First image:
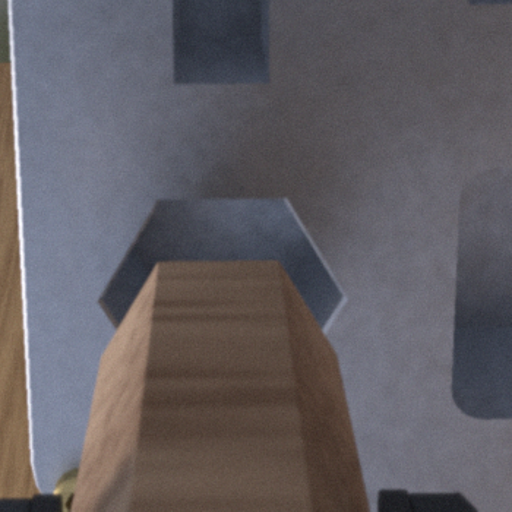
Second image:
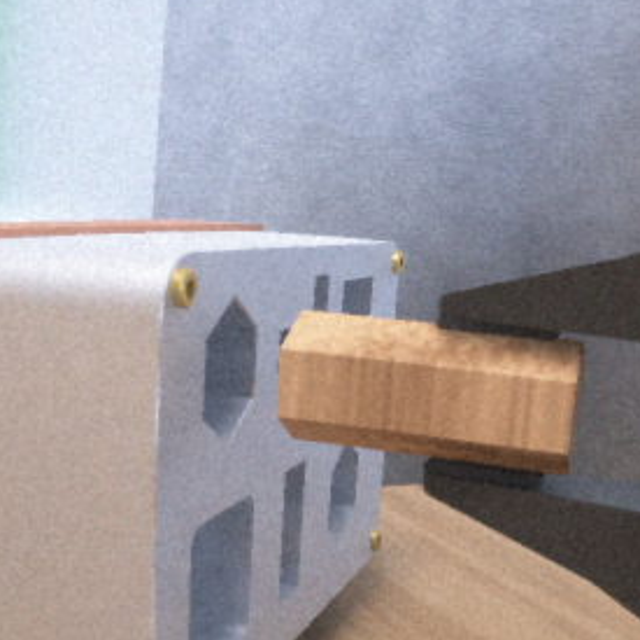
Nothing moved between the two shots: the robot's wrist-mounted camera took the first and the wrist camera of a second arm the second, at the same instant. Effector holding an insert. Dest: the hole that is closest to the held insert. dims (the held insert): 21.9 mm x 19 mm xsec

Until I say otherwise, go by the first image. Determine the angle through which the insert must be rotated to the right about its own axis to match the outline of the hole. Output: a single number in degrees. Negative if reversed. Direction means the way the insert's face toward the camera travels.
0
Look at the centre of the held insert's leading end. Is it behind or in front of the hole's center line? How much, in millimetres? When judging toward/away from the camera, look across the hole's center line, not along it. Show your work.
The first image: tip at (219, 355), hole at (222, 300)
The second image: tip at (297, 375), hole at (231, 371)
Let g be the gap along the axis, d the offset away from the first image's camera, and s the offset to the right in the first image
s ≈ -0.4 mm
In the first image it looks 4.8 mm out along the axis: 0.5 g + 0.87 d = 4.8
In the second image it looks 11.1 mm out along the axis: 0.93 g - 0.37 d + 0.06 s = 11.1
Solving: g = 11.5 mm, d = -1.1 mm
Answer: in front, 1.1 mm
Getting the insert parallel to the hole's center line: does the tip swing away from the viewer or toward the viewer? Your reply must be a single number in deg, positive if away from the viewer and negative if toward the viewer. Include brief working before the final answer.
Tip at (219, 355)
10 mm back along its center line: (219, 425)
If it were straight, that would be at (219, 425)
The difference has a component of 0.1 px toward the viewer
At about 10.76 px/mm, that's 0.1 / 10.76 = 0.0 mm
Its back end leans asin(0.0 / 10) = 0° that way
Answer: 0
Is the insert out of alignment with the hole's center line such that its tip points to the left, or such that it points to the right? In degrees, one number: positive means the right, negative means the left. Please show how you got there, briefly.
Tip at (219, 355)
10 mm back along its center line: (219, 425)
If it were straight, that would be at (219, 425)
The difference has a component of 0.1 px to the right
At about 12.07 px/mm, that's 0.1 / 12.07 = 0.0 mm
Its back end leans asin(0.0 / 10) = 0° that way
Answer: 0
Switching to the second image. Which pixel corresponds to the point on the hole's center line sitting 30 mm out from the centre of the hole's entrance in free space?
(402, 391)
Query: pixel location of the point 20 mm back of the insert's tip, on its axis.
(413, 388)
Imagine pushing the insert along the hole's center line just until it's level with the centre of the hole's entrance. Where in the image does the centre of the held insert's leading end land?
(233, 368)
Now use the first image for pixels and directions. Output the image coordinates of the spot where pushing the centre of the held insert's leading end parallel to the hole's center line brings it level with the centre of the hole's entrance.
(218, 290)
